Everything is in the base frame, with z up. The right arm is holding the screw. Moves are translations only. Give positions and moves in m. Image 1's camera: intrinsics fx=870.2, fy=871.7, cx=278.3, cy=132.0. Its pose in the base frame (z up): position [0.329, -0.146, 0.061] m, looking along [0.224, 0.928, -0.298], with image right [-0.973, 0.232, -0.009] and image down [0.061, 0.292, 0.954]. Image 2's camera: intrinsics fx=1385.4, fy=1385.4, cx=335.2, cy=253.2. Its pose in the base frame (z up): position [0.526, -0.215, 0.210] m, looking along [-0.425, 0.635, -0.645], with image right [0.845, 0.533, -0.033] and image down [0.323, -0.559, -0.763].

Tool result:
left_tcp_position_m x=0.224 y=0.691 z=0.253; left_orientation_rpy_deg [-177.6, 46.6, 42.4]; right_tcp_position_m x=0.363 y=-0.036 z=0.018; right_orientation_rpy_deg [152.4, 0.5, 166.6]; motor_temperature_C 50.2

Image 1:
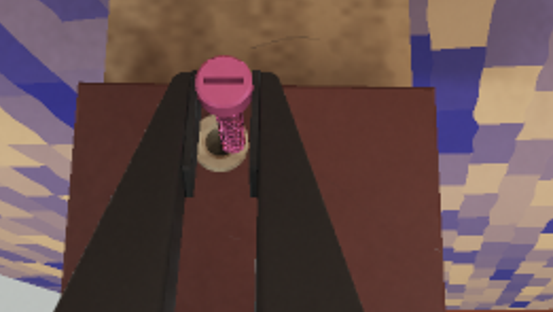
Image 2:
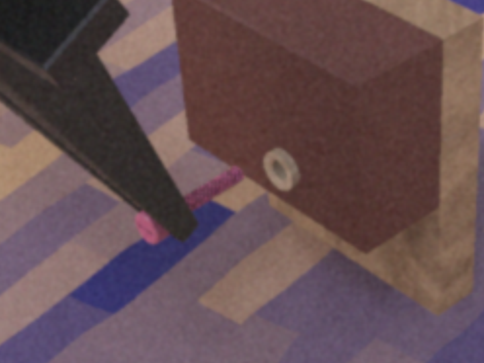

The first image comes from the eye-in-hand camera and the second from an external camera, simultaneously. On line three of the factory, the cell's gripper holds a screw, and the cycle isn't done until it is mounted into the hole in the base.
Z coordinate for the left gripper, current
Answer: 0.253 m
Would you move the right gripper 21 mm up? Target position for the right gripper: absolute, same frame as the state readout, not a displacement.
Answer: x=0.363 y=-0.036 z=0.039
